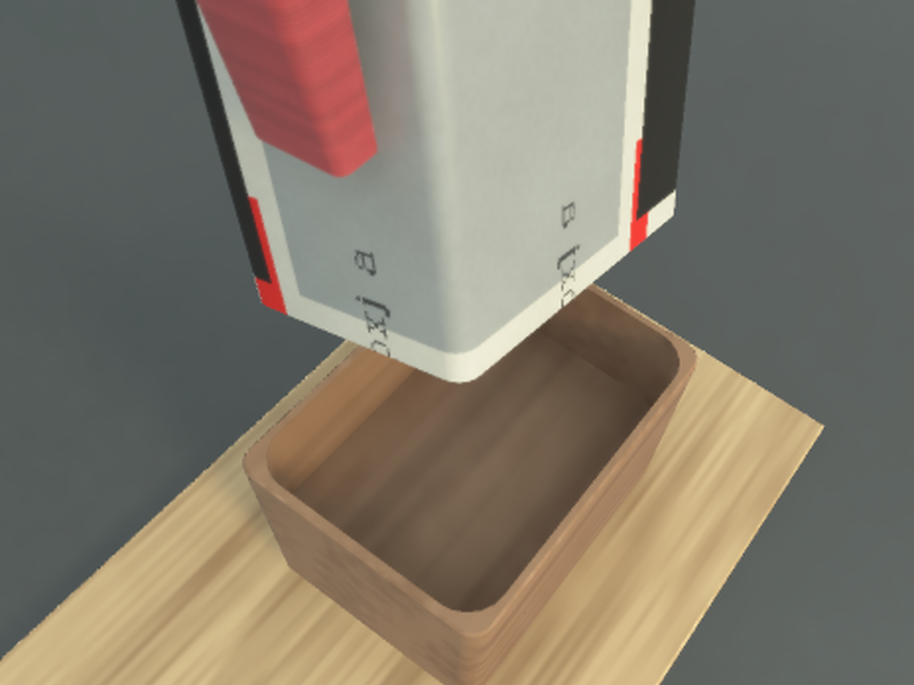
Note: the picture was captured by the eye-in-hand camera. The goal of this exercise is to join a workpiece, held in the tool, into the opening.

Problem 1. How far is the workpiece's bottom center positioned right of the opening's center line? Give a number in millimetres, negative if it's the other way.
-1.9
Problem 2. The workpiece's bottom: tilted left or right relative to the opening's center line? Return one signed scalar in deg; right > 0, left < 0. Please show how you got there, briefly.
Bottom at [481, 252]
20 mm back along its center line: [469, 71]
If it were straight, that would be at [490, 107]
The difference has a component of 25.1 px left
At about 10.11 px/mm, that's 25.1 / 10.11 = 2.5 mm
Its back end leans asin(2.5 / 20) = 7° that way, so its bottom points right
Final answer: +7
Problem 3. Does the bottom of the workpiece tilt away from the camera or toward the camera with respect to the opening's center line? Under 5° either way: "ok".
toward
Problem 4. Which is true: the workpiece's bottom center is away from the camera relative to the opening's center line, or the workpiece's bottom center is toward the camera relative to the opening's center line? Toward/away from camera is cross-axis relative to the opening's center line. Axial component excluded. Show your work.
Bottom at [481, 252], opening at [485, 404]
Gap along the axis ≈ 18.8 mm
Pushed straight in, it lands at [475, 347]
Its miss has a component of 56.0 px away from the camera
Scale that way ≈ 6.07 px/mm
Offset = 56.0 / 6.07 = 9.2 mm
Final answer: away
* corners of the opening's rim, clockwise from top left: [247, 461], [492, 229], [693, 353], [476, 630]
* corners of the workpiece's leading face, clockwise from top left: [252, 300], [492, 161], [680, 210], [464, 388]
